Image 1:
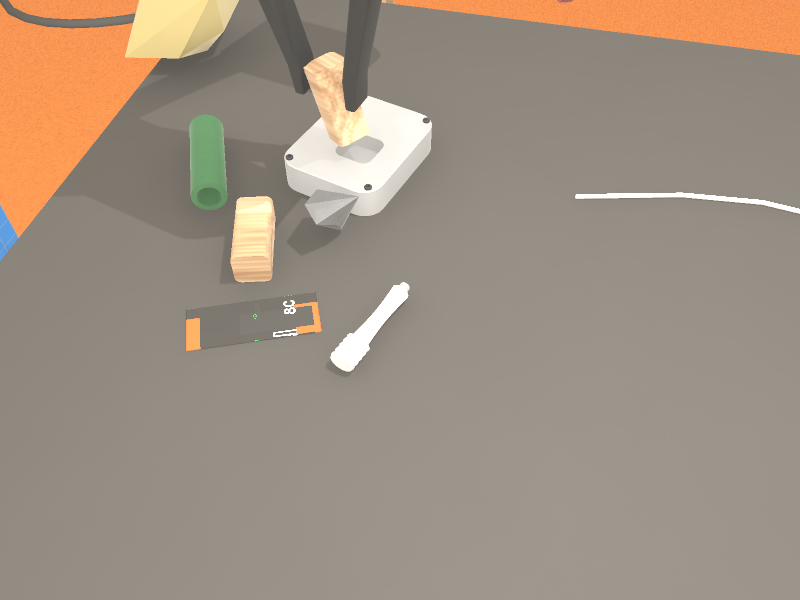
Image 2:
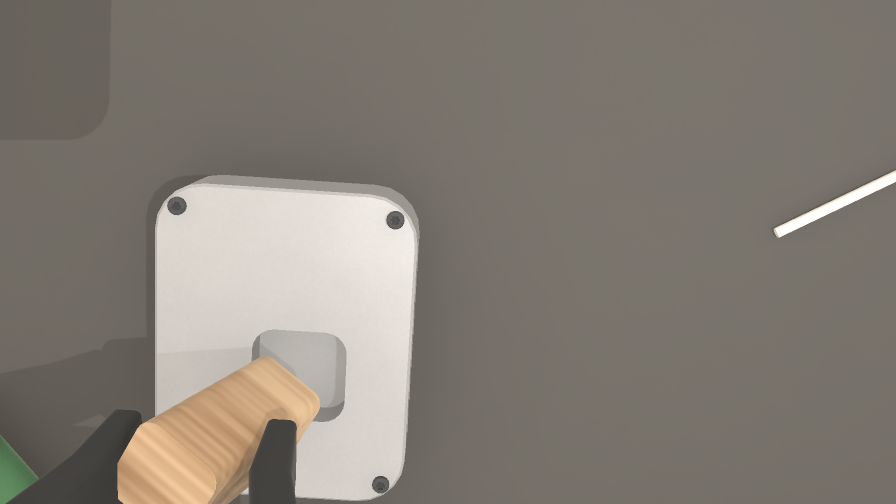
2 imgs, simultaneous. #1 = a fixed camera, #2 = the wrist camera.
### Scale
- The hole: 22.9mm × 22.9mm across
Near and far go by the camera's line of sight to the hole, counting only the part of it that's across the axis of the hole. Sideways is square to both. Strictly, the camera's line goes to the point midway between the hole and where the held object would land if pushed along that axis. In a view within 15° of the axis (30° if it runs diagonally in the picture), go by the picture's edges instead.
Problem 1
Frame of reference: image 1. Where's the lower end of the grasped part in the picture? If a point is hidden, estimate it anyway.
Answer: [349, 134]
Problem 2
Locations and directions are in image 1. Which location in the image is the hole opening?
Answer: [359, 147]
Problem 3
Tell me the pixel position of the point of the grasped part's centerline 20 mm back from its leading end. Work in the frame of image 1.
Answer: [337, 102]
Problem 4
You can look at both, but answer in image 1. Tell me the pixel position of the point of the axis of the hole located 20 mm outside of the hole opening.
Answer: [358, 118]
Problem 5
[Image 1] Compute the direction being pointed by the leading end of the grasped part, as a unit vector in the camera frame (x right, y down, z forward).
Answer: [0.27, 0.72, 0.64]
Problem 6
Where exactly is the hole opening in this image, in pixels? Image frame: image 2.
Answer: [298, 376]
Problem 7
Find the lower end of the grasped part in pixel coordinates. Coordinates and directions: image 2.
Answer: [274, 405]
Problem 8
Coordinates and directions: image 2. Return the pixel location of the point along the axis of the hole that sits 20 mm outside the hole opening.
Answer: [283, 407]
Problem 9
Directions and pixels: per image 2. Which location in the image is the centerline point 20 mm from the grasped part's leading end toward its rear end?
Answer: [228, 437]
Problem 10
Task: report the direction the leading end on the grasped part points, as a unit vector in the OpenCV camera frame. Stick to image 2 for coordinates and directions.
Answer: [0.31, -0.18, 0.93]
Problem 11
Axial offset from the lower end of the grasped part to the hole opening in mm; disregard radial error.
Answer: 10 mm
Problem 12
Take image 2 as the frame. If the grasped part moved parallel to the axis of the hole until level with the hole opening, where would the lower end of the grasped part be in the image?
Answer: [282, 390]
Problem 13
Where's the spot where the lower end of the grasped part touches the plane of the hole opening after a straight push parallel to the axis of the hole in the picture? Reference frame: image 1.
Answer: [350, 149]
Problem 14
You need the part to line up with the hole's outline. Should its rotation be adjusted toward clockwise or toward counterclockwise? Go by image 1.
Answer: It should be adjusted toward counterclockwise.
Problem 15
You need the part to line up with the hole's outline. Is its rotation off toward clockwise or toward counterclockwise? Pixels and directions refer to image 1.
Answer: It's off toward clockwise.
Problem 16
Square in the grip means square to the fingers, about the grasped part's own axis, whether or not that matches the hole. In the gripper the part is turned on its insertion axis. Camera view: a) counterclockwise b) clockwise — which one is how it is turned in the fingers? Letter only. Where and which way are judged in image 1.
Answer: b
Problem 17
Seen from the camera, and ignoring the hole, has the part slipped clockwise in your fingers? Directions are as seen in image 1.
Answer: Yes
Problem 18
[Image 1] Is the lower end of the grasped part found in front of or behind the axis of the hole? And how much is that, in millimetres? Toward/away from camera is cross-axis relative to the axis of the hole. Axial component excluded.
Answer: 1 mm in front
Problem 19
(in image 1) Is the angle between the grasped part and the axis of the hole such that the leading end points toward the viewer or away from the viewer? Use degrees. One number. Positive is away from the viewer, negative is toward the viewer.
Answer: -10
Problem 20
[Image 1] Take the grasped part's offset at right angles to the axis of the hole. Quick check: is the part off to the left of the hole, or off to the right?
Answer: It's off to the left.
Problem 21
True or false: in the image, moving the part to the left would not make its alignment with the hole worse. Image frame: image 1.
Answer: False
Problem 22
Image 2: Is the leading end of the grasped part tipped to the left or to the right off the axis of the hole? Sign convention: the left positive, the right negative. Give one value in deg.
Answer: -17
